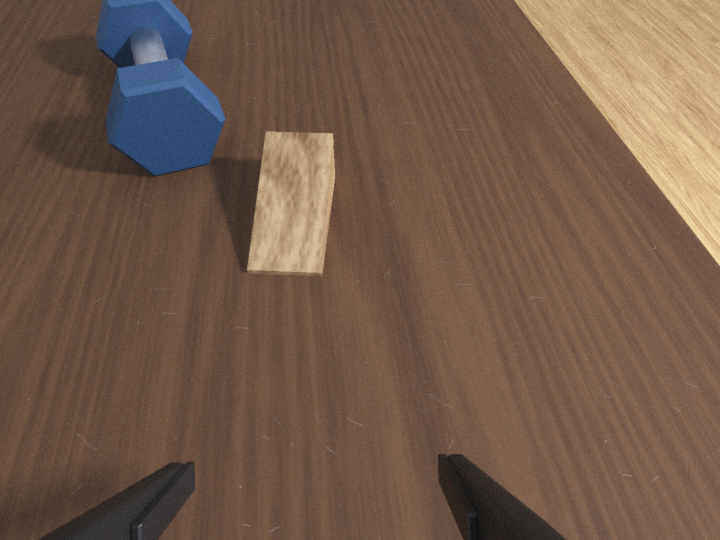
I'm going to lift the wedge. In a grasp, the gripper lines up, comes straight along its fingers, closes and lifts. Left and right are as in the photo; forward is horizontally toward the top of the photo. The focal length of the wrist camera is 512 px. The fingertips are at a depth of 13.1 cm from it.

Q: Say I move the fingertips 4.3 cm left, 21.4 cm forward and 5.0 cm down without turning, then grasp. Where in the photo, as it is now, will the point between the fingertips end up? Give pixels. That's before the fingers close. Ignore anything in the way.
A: (271, 141)

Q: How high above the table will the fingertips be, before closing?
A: 3.8 cm

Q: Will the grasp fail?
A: Yes

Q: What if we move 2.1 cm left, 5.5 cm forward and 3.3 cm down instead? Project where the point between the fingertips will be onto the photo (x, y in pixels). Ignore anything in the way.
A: (275, 354)

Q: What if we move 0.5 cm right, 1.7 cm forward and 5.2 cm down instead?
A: (342, 475)

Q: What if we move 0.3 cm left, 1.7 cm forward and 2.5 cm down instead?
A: (314, 445)

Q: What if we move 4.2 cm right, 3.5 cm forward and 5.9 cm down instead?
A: (439, 435)
